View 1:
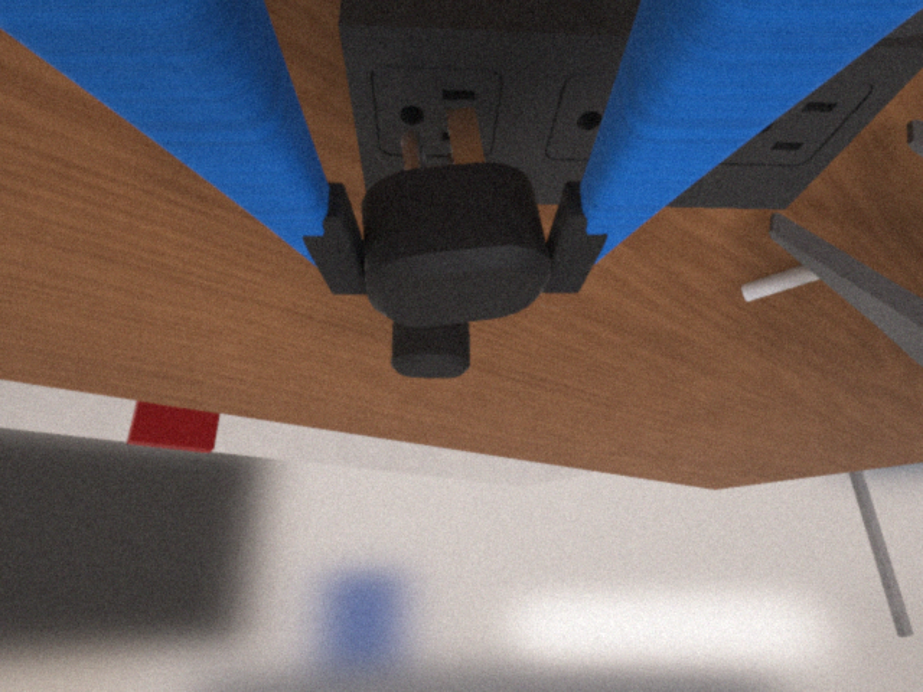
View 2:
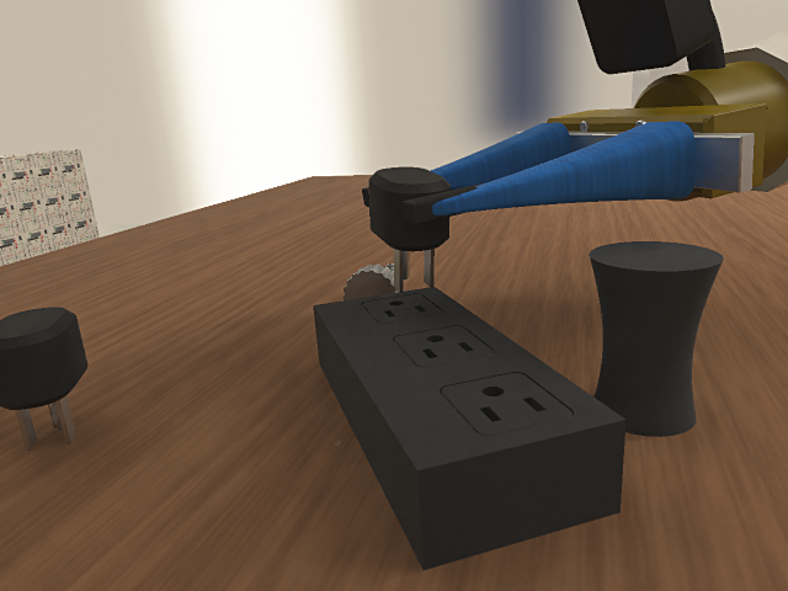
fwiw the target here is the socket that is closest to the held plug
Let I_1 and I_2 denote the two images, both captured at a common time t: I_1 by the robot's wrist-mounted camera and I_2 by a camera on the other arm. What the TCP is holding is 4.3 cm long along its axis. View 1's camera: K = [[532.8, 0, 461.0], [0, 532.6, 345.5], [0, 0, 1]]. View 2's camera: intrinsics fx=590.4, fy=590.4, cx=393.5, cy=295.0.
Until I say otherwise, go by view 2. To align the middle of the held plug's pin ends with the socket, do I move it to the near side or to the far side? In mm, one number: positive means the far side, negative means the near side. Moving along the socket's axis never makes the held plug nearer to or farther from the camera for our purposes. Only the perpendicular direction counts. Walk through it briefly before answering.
View 2: tip at (408, 282), socket at (400, 307)
View 1: tip at (437, 134), socket at (436, 116)
Let g be the gap along the axis, d the offset away from view 2's camera, and s the offset to the right in view 2
s ≈ 3.7 mm
In view 2 it looks 9.5 mm out along the axis: 0.95 g + 0.32 d = 9.5
In view 1 it looks 0.2 mm across the axis (right is positive): -0.95 d + 0.32 s = 0.2
Solving: g = 9.7 mm, d = 1.0 mm
=> -1.0
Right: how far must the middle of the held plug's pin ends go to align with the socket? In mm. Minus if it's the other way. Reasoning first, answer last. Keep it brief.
Tip at (408, 282), socket at (400, 307)
Gap along the axis ≈ 9.7 mm
Pushed straight in, it lands at (410, 306)
Its miss has a component of 9.3 px right
Scale that way ≈ 2.49 px/mm
Offset = 9.3 / 2.49 = 3.7 mm
=> -3.7
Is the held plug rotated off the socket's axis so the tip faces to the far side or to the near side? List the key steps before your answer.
If it were straight, the held plug would be seen about 74° from end-on
It's seen about 68° from end-on
Its rear end leans 74 - 68 = 6° to the near side, so its tip points to the far side
=> Far side
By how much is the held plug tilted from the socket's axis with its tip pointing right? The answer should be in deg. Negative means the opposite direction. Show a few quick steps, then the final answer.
Tip at (408, 282)
30 mm back along its center line: (408, 209)
If it were straight, that would be at (404, 207)
The difference has a component of 4.0 px right
At about 2.63 px/mm, that's 4.0 / 2.63 = 1.5 mm
Its rear end leans asin(1.5 / 30) = 3° that way, so its tip points left
=> -3
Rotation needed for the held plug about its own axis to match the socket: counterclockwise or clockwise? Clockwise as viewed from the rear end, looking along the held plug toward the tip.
Clockwise
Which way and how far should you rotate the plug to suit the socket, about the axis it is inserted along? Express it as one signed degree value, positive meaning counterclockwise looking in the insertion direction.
-3°
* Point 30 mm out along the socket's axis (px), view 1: (436, 218)
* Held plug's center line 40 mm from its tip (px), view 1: (459, 286)
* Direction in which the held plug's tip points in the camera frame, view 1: [-0.13, -0.91, 0.40]
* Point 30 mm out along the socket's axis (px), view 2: (396, 233)
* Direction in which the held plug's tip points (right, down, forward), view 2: [0.01, 0.92, 0.40]
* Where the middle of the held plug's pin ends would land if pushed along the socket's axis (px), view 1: (437, 103)
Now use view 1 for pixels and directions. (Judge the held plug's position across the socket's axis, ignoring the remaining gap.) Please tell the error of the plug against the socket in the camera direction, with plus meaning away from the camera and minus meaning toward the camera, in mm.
-3.9 mm
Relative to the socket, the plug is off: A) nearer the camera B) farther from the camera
A
